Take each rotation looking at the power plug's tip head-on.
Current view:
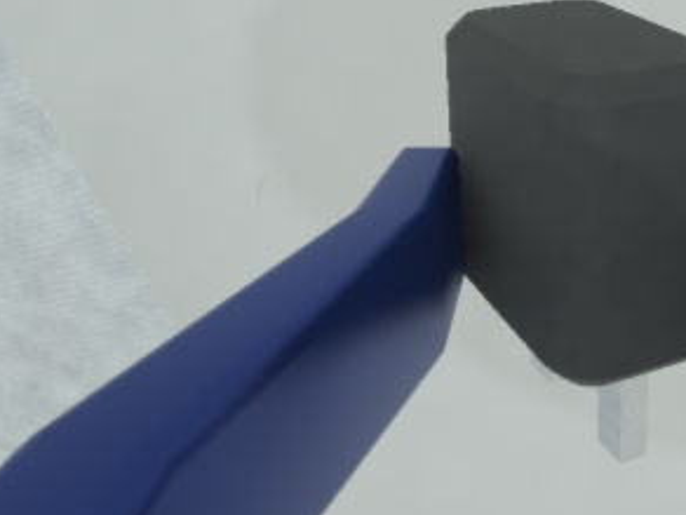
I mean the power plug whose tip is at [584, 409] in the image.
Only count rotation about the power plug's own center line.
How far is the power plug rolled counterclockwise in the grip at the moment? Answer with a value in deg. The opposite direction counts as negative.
-28
